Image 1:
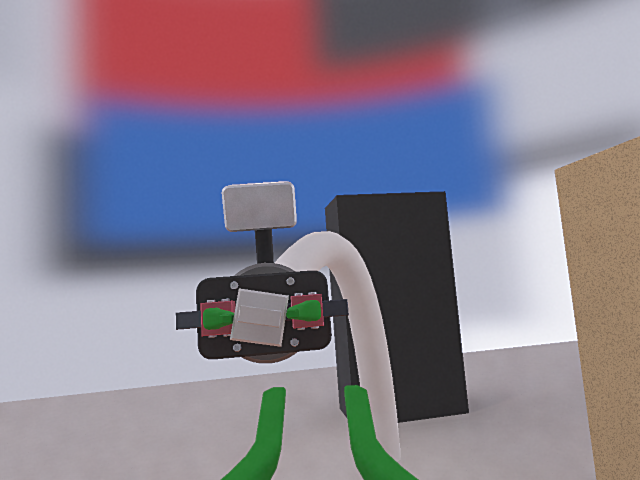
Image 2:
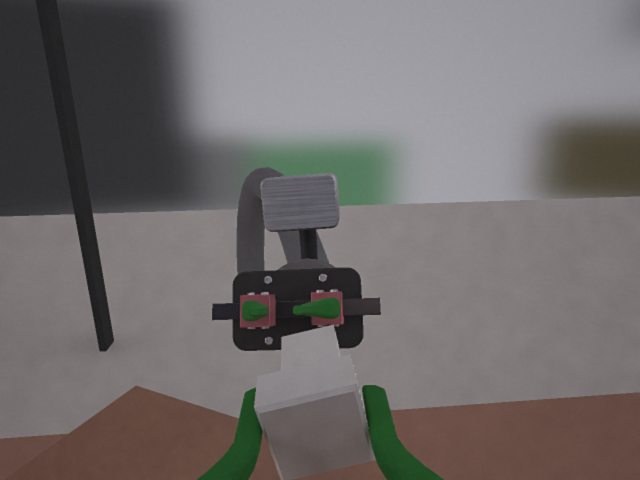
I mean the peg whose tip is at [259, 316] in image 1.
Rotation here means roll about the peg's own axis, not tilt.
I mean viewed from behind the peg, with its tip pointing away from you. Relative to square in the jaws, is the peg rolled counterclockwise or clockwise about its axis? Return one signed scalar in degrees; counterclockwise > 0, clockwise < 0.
13
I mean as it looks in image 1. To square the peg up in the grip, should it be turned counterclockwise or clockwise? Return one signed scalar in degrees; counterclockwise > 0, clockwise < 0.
13
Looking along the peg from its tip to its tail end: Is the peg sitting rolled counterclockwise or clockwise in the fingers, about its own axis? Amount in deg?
Clockwise, 13°
